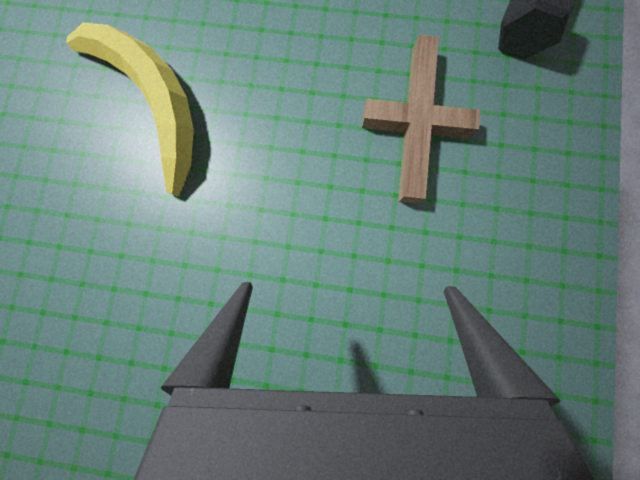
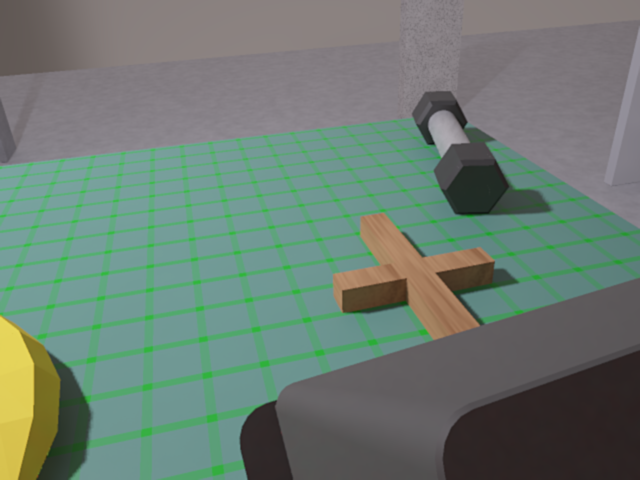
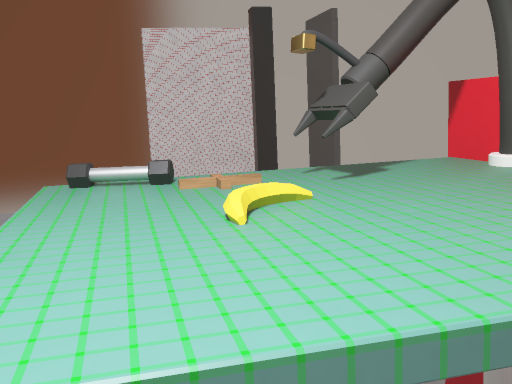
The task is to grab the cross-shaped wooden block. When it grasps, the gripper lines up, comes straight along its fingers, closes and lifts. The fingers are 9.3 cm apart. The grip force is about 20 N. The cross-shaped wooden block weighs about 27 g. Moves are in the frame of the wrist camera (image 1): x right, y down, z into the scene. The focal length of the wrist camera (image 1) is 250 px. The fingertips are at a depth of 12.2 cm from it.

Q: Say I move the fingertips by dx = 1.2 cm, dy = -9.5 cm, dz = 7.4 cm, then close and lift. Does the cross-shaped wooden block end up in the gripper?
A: No.

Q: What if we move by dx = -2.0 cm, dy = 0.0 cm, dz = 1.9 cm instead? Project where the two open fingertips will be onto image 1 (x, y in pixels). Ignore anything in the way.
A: [226, 279] and [391, 282]

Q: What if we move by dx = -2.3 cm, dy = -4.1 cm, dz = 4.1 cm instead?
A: [233, 211] and [376, 213]
